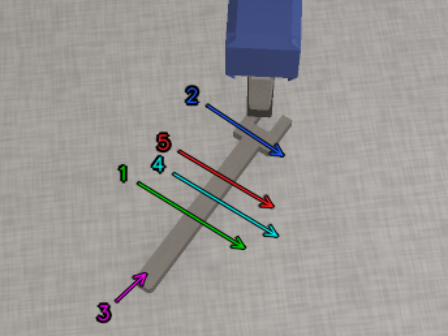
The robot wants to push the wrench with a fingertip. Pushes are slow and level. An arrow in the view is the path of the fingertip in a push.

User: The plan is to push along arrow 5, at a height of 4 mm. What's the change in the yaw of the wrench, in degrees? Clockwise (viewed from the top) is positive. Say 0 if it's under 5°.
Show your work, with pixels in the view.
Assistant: The push goes from (179, 151) to (272, 206).
In the view, it goes mostly right.
The center of mass is at (217, 188).
The push's line passes above the center of mass.
Pushing right, above the center of mass, turns it clockwise.
Answer: 32
